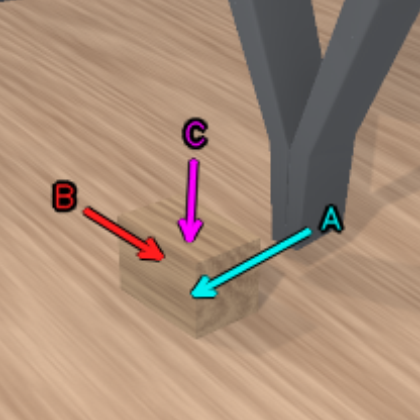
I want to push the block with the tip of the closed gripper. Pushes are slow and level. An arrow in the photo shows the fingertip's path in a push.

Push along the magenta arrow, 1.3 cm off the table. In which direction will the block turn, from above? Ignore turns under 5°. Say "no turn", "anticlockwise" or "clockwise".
anticlockwise
